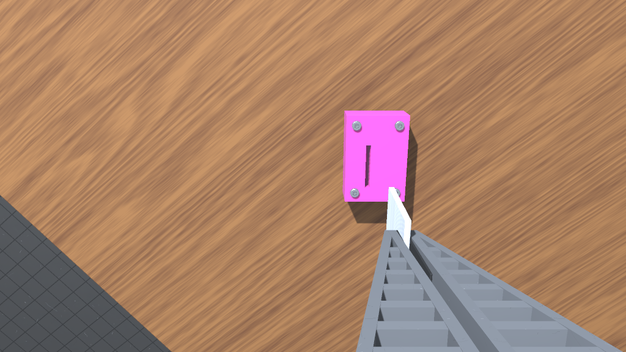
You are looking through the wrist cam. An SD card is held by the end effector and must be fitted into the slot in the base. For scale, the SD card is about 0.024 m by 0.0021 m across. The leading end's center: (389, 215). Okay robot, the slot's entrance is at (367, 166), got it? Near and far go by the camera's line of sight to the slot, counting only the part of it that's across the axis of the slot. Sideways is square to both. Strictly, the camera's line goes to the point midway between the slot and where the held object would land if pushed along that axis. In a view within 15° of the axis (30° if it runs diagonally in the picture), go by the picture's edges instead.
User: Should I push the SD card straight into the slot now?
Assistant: Yes. It's lined up and straight, so guide it straight in.

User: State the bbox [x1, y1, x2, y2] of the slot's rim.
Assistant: [364, 145, 371, 187]

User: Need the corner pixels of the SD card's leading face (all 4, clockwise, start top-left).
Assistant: (388, 187), (394, 187), (390, 241), (385, 241)

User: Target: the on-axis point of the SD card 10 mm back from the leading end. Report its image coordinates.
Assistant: (394, 225)

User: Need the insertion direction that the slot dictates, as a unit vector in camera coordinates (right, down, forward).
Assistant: [0.00, -0.29, 0.96]

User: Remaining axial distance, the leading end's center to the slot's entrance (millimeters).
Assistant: 71.3 mm

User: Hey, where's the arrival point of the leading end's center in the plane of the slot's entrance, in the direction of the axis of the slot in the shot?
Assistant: (368, 167)
